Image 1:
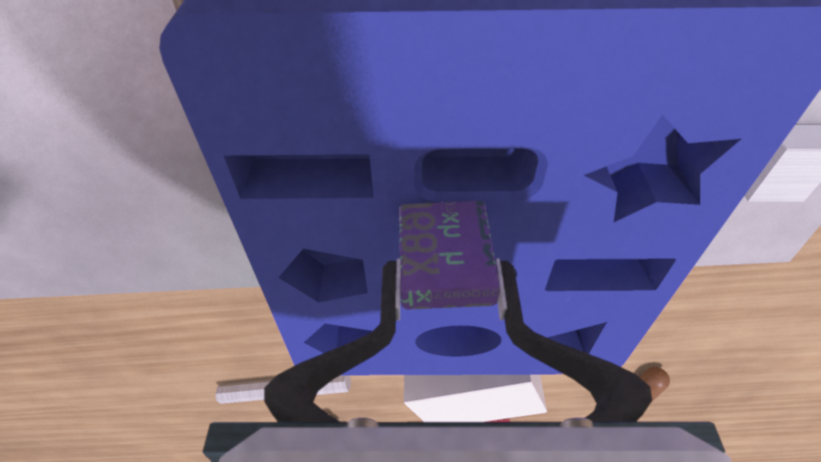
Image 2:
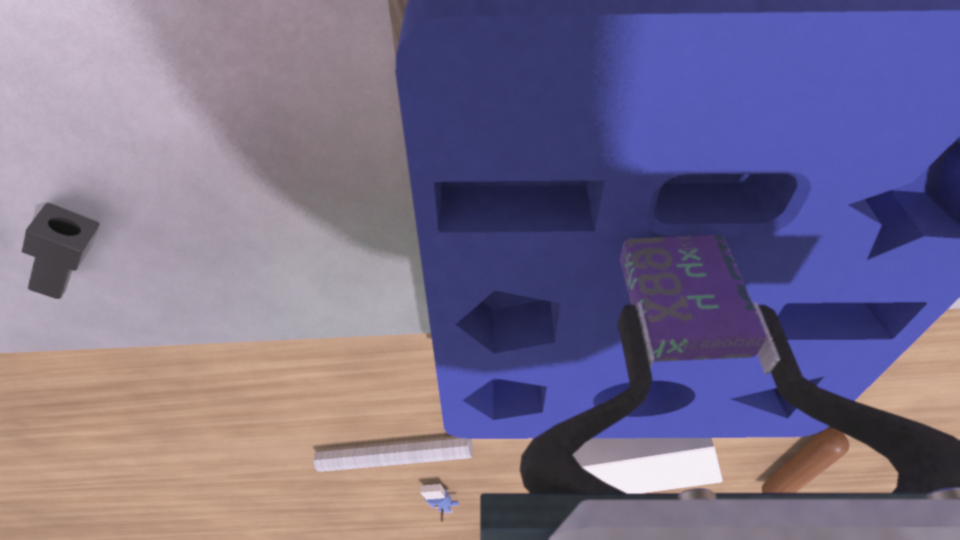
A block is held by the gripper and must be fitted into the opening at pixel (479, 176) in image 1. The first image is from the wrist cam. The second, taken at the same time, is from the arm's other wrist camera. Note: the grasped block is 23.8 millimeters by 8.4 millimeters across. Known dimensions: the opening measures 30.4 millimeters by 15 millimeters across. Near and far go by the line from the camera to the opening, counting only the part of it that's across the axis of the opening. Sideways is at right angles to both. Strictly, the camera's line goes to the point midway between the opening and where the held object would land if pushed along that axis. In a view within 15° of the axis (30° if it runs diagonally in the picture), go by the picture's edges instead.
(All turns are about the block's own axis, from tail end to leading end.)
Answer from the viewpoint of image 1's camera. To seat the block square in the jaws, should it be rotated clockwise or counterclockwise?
clockwise
